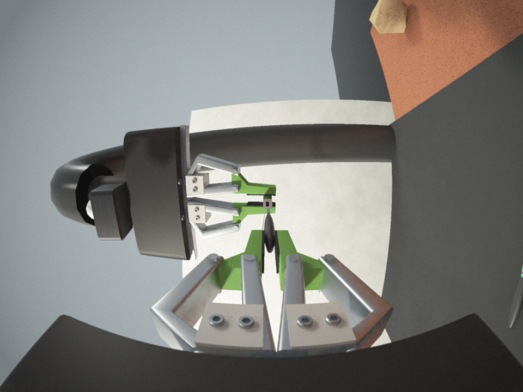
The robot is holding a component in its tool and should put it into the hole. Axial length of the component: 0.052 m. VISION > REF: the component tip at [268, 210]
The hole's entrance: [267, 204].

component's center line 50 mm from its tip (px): [269, 246]
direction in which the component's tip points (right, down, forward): [0.01, -0.33, 0.95]
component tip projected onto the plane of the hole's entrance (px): [267, 201]
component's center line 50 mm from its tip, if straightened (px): [269, 241]

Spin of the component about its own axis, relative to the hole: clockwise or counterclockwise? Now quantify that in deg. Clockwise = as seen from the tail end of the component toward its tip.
Unclear from this view: probably between 19 degrees clockwise and 37 degrees counterclockwise. A closer look or another angle would help.

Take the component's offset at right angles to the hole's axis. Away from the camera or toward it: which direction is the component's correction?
Away from the camera.

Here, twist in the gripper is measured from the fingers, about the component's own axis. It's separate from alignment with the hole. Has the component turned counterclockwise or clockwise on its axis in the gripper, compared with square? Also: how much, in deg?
Can't tell exactly from this view: probably between 17 degrees clockwise and 40 degrees counterclockwise. I'd look again from closer, or from another side.

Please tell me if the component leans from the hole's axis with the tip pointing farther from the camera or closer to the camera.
closer
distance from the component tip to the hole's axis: 2.2 mm
